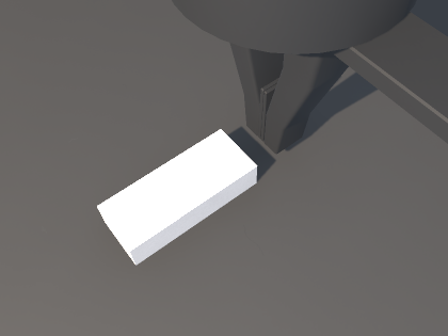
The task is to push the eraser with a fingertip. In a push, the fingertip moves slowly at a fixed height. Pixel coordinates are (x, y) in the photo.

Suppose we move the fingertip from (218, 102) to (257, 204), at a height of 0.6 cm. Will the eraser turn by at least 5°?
Yes.

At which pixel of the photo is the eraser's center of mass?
(180, 194)
